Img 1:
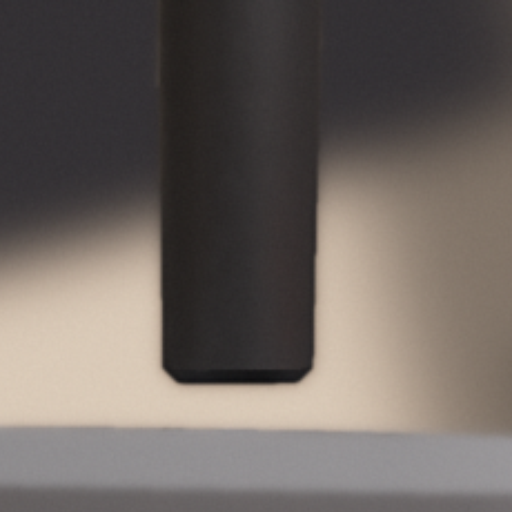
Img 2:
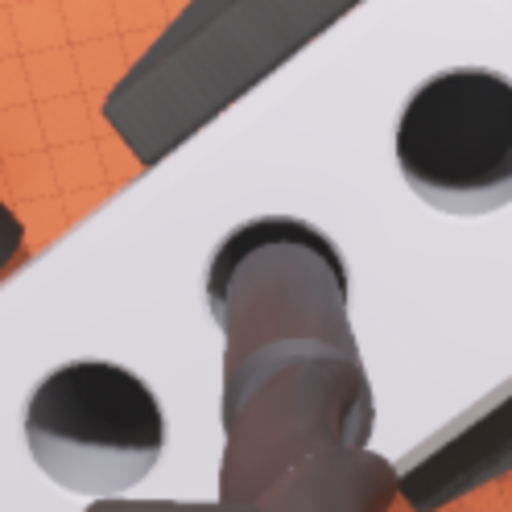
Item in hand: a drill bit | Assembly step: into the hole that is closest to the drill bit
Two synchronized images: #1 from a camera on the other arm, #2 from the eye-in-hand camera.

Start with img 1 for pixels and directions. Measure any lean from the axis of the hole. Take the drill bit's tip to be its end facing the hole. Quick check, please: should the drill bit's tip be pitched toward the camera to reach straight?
Yes
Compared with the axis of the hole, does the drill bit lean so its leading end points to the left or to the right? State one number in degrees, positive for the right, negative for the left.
1
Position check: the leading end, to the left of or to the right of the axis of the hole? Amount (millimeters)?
Left, 0.4 mm
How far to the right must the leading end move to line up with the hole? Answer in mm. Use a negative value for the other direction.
0.4
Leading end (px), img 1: [237, 384]
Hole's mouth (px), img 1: [242, 429]
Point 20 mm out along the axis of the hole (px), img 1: [251, 100]
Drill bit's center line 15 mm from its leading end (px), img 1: [238, 131]
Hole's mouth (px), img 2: [277, 291]
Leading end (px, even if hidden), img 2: [283, 297]
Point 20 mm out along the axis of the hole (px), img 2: [265, 334]
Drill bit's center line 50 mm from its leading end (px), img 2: [299, 418]
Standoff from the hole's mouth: 2.9 mm
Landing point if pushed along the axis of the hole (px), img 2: [284, 291]
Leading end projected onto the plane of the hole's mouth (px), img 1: [236, 429]
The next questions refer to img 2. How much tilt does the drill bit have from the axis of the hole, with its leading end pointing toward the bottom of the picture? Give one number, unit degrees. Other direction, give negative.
1
